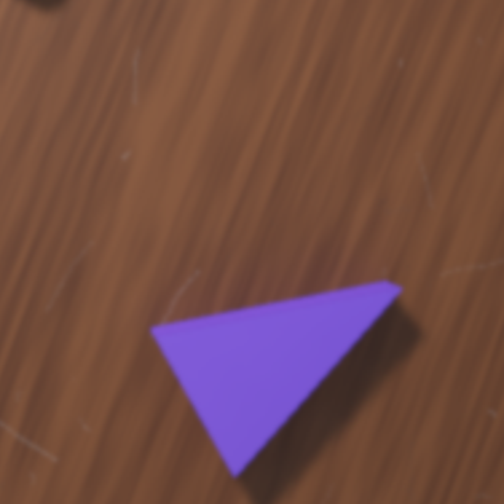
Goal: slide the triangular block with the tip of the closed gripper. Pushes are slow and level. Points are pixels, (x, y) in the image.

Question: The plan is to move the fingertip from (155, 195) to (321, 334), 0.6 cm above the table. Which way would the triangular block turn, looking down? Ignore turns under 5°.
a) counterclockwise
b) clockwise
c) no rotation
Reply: b
